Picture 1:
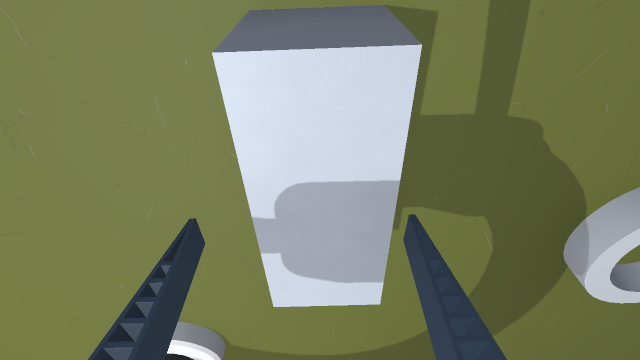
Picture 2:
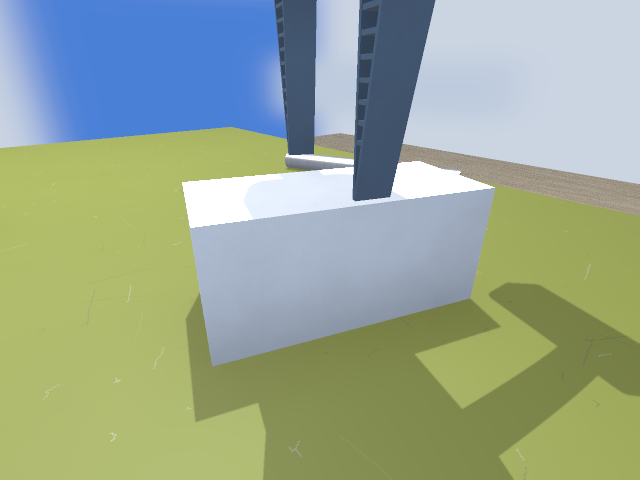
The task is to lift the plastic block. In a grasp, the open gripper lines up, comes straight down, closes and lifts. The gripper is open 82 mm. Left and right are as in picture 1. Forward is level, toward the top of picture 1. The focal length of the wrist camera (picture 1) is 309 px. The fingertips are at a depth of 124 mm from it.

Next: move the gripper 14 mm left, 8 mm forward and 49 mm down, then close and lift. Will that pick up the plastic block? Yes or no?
No

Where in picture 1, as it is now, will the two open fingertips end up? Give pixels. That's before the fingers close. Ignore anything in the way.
(197, 147) and (358, 144)

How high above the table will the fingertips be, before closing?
16 mm

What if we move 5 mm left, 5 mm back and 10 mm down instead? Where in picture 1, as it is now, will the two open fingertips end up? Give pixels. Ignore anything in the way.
(198, 220) and (386, 216)

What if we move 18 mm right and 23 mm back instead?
(254, 265) and (438, 262)

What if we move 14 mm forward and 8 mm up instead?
(184, 222) and (417, 217)

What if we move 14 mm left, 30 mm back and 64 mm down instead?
(219, 187) and (351, 185)
